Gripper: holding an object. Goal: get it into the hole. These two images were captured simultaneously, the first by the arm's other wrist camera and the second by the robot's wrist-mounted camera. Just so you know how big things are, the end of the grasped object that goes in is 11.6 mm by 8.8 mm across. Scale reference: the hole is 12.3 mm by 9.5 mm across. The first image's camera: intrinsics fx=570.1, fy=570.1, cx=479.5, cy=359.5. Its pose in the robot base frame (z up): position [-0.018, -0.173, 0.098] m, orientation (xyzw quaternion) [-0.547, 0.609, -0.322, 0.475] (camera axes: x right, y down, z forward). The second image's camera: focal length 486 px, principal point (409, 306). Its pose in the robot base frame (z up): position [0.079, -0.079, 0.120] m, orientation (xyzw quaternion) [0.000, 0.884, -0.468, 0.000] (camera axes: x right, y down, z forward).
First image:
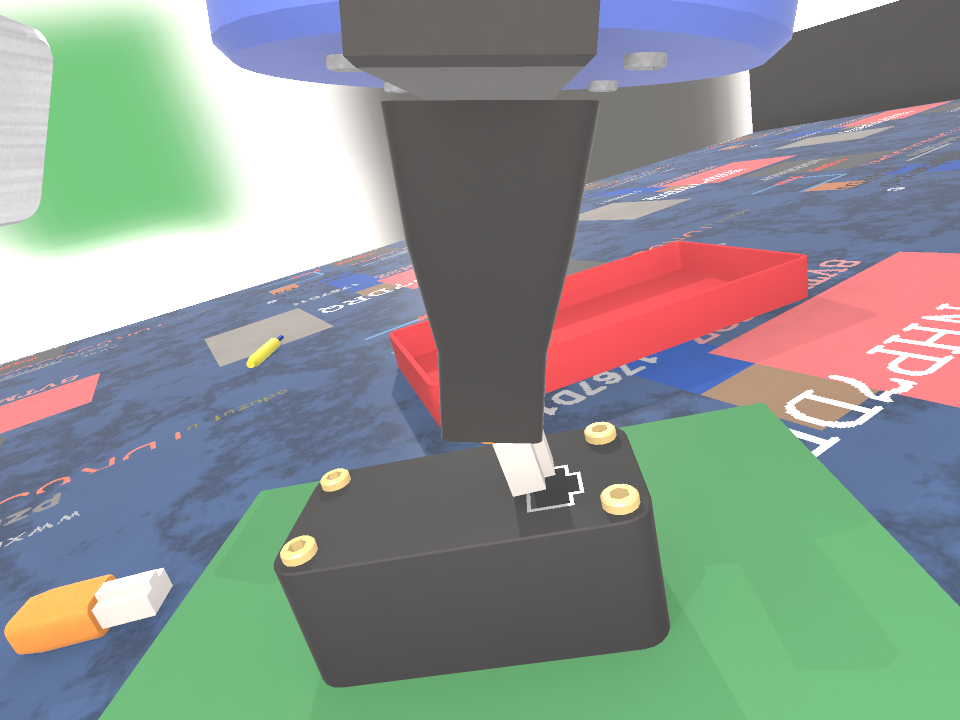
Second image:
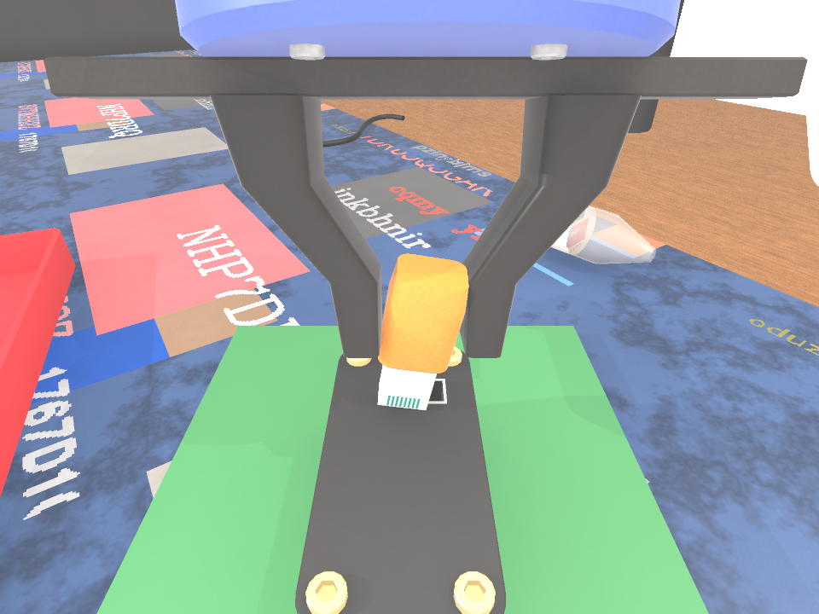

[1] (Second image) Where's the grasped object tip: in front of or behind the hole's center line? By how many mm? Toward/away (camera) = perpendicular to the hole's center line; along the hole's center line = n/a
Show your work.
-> The second image: lower end at (401, 397), hole at (418, 390)
The first image: lower end at (527, 473), hole at (548, 487)
Let g be the gap along the axis, d the offset away from the second image's camera, and s the offset to the right in the second image
s ≈ -4.1 mm
In the second image it looks -1.7 mm out along the axis: 0.72 g + 0.69 d + 0.02 s = -1.7
In the first image it looks -3.4 mm across the axis (right is positive): 1.0 d - 0.07 s = -3.4
Solving: g = 1.3 mm, d = -3.7 mm
=> in front, 3.7 mm
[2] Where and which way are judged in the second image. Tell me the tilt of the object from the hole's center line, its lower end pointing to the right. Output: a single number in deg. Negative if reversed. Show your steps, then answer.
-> Lower end at (401, 397)
30 mm back along its center line: (425, 301)
If it were straight, that would be at (400, 293)
The difference has a component of 24.8 px to the right
At about 4.86 px/mm, that's 24.8 / 4.86 = 5.1 mm
Its top leans asin(5.1 / 30) = 10° that way, so its lower end points to the left
=> -10
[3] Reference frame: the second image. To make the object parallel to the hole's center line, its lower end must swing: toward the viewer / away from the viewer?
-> toward
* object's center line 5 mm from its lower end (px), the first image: (521, 455)
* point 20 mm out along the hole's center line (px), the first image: (528, 396)
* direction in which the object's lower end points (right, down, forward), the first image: [0.31, 0.82, 0.48]
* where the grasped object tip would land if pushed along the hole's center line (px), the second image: (402, 401)
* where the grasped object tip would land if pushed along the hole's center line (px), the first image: (529, 479)
